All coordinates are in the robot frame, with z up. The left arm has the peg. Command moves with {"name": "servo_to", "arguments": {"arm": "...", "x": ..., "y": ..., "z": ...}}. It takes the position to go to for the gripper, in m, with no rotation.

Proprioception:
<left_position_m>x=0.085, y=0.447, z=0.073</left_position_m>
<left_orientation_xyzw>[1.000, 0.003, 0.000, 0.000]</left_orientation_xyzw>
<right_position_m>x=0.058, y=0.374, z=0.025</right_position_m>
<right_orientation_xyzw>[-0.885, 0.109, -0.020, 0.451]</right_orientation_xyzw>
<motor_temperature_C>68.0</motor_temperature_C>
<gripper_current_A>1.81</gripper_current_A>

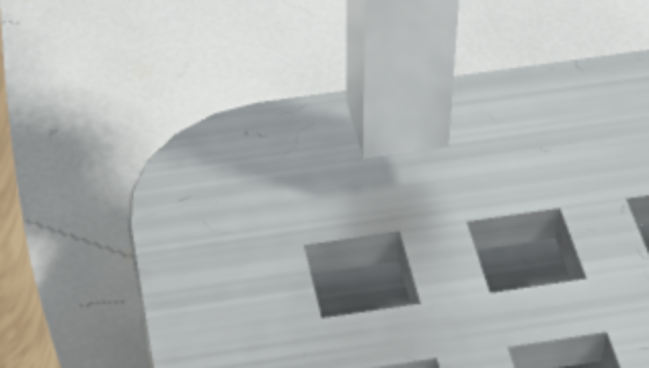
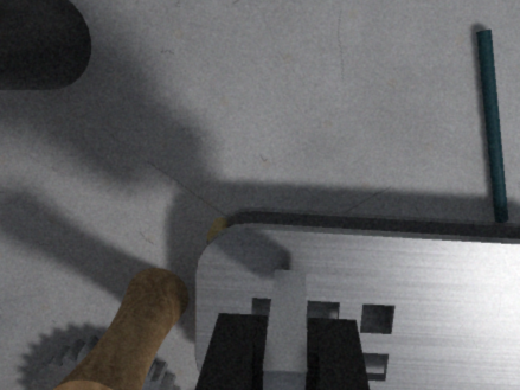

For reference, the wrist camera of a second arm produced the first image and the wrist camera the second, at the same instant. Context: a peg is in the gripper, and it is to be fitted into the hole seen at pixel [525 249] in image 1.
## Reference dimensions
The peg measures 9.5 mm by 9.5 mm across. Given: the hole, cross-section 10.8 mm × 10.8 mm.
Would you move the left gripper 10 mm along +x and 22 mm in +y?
{"name": "servo_to", "arguments": {"arm": "left", "x": 0.095, "y": 0.469, "z": 0.073}}

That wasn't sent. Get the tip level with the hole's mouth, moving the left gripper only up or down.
{"name": "servo_to", "arguments": {"arm": "left", "x": 0.085, "y": 0.447, "z": 0.066}}

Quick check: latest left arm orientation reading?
[1.000, 0.003, 0.000, 0.000]
